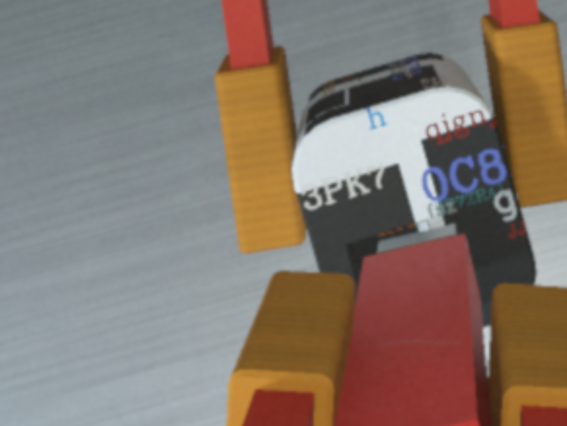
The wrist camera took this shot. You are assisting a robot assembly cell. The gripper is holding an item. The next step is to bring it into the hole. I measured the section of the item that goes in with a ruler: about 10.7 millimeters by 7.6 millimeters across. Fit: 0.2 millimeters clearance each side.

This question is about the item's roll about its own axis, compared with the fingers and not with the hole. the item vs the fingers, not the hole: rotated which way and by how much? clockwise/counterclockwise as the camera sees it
counterclockwise, 16°

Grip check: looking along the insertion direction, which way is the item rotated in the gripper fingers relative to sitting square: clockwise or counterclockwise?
Counterclockwise

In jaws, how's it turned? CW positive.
-16°

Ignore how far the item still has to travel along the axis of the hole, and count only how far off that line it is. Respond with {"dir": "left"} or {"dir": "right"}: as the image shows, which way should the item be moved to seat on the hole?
{"dir": "left"}

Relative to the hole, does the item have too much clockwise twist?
Yes.

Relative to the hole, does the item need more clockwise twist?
No.

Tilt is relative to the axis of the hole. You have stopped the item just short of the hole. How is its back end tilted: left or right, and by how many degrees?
Left, 5°

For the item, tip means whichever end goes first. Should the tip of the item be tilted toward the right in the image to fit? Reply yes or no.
no
